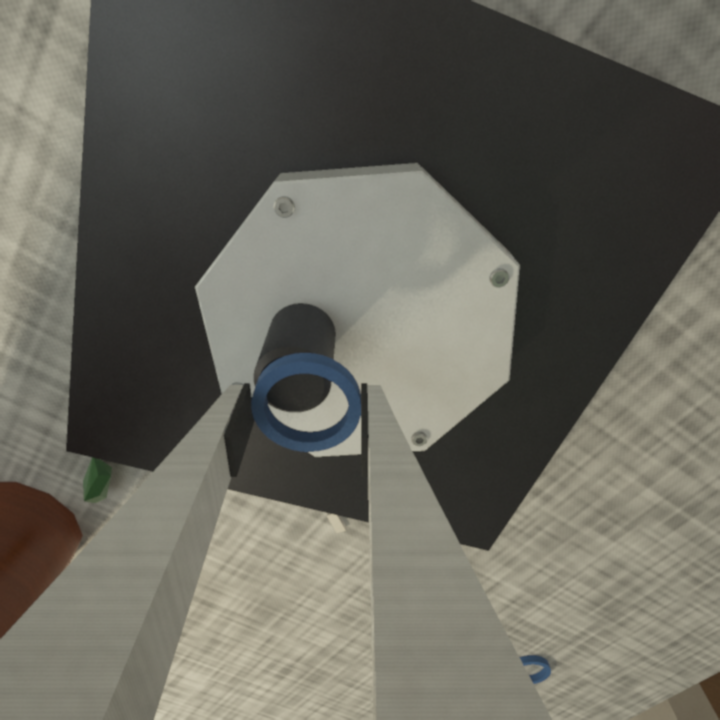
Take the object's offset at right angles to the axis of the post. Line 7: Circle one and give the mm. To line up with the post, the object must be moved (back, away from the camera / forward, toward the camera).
Forward, toward the camera, 3.9 mm
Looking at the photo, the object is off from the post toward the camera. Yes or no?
No
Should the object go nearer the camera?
Yes
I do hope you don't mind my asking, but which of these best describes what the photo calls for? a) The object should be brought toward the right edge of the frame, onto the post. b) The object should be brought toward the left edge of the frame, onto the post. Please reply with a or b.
b
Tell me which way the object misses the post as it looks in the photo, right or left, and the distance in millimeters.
Right, 5.6 millimeters
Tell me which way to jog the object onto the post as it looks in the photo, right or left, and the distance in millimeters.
Left, 5.6 millimeters
